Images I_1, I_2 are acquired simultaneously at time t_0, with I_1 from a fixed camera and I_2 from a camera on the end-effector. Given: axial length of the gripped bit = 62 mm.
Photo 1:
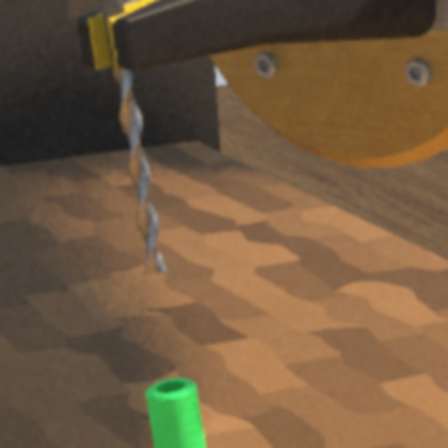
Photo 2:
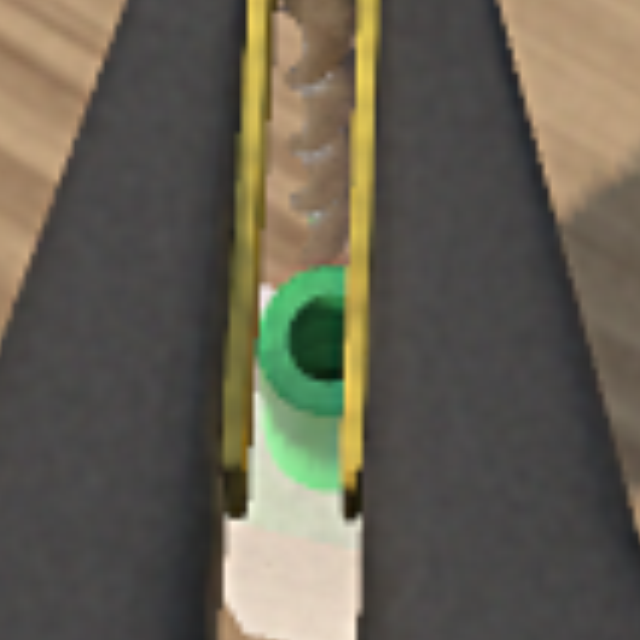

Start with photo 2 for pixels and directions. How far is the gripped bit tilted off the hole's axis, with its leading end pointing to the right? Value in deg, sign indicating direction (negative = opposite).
0
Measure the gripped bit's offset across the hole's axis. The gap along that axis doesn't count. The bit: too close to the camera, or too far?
Too close
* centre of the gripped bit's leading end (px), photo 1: (155, 272)
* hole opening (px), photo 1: (170, 387)
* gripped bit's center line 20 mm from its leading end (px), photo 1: (136, 153)
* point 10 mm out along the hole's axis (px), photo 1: (161, 329)
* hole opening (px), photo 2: (330, 337)
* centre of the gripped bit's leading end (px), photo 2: (325, 242)
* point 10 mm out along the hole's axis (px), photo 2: (329, 285)
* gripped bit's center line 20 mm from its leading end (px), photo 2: (322, 106)
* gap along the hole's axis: 19.6 mm
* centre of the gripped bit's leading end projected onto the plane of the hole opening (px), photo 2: (327, 350)
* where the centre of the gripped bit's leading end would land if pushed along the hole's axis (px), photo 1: (173, 385)
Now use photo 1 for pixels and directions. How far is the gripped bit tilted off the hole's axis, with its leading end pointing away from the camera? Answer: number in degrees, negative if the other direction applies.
0
